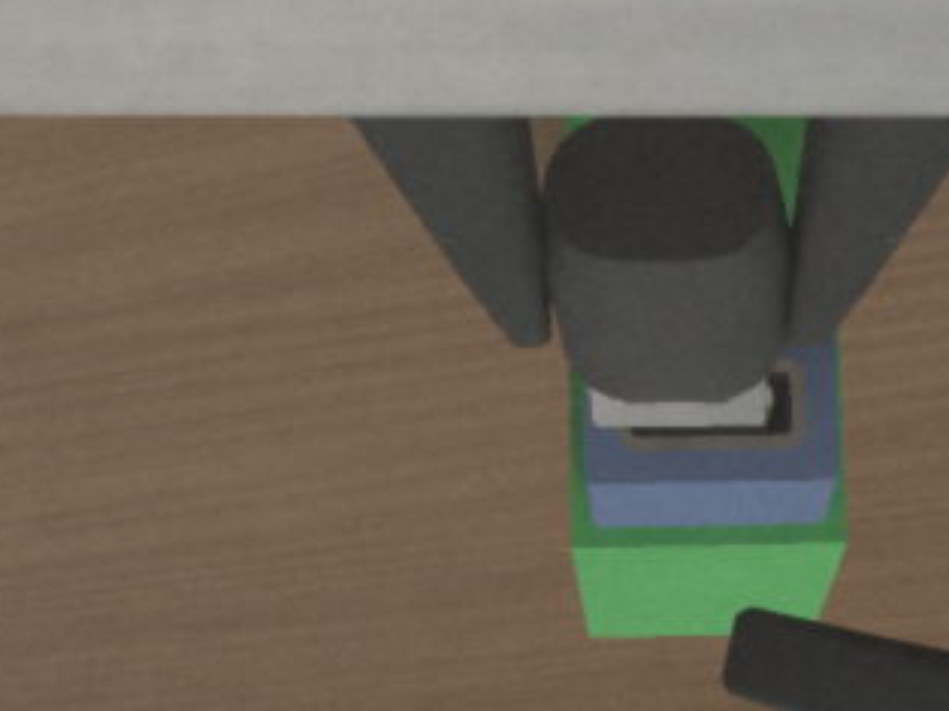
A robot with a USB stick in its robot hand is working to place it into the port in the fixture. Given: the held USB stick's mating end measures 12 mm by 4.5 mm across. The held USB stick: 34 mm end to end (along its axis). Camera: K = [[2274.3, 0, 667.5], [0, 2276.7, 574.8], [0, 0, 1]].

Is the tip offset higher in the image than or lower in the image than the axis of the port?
lower
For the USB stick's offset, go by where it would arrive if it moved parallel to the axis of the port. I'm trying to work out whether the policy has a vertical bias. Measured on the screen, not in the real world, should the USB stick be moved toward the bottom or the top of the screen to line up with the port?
Top
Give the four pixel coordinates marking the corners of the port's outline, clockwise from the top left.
(629, 374), (790, 371), (792, 434), (630, 437)
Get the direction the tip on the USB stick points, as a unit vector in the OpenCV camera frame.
[0.04, 0.28, 0.96]
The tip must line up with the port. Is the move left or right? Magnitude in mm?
2.5 mm right
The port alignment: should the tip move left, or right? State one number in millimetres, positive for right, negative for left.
+2.5
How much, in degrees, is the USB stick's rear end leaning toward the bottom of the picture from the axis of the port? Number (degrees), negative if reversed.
-5
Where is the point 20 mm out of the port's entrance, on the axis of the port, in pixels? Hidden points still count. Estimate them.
(716, 330)
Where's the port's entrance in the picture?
(710, 404)
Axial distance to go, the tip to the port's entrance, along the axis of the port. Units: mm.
Hard to tell when looking along the axis: probably 11 to 29 mm. A look from the side would settle it.
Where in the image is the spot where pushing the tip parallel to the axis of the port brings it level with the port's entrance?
(678, 453)
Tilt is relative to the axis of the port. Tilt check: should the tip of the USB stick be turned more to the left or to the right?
left
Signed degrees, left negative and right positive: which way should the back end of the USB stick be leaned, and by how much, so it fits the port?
+2°
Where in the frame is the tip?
(679, 397)
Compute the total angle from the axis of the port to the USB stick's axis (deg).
6
